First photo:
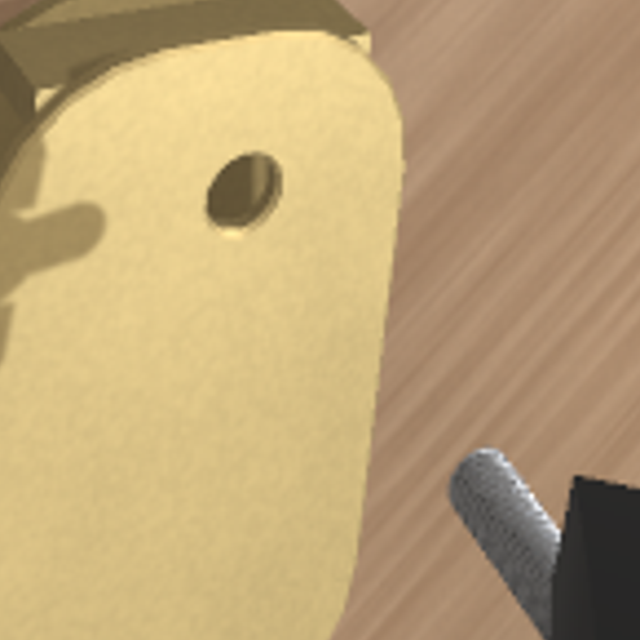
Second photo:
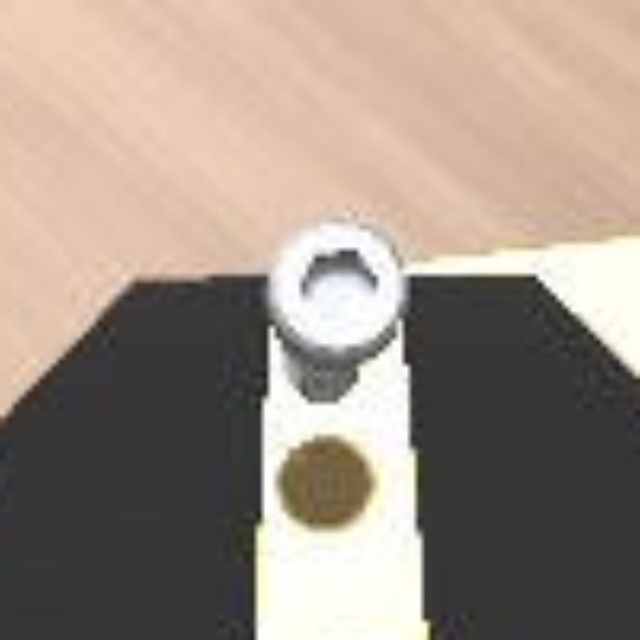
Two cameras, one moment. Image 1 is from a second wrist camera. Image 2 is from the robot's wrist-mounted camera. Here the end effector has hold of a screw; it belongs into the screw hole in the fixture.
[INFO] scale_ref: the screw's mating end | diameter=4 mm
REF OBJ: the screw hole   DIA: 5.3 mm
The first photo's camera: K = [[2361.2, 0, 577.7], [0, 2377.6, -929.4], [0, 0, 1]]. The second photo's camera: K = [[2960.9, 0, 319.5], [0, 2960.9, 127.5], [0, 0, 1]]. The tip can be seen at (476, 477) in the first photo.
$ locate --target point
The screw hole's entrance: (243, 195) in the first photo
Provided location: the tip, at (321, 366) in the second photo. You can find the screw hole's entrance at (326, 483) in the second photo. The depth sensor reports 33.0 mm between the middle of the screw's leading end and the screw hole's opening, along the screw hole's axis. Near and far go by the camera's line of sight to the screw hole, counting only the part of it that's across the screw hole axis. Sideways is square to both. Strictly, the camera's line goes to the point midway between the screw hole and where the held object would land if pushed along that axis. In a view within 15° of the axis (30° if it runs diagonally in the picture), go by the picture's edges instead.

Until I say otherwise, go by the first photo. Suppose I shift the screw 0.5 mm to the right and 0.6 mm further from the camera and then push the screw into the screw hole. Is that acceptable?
No. Tilt the screw's tail end 4 degrees to the right, pivoting on its tip. Then make that move, and push it straight in.
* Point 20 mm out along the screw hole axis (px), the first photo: (380, 353)
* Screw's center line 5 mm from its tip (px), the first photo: (517, 535)
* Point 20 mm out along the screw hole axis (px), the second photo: (323, 409)
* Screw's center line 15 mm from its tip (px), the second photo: (335, 302)
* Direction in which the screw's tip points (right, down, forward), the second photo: [-0.04, 0.27, 0.96]
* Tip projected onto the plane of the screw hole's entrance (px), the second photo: (325, 496)
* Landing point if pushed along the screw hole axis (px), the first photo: (233, 195)
